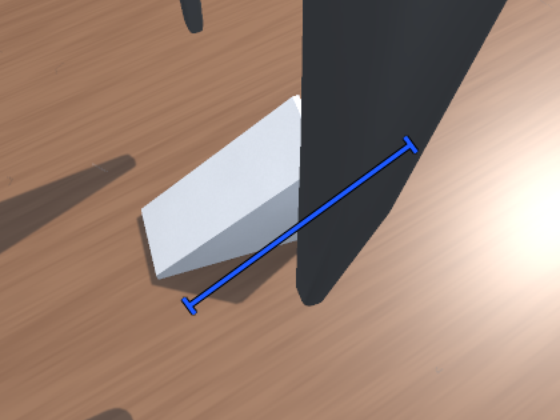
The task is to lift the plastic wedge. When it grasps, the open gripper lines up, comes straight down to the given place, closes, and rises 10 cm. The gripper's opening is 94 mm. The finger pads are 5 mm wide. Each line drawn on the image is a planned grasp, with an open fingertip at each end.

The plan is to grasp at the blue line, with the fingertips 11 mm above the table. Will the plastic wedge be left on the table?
Yes.
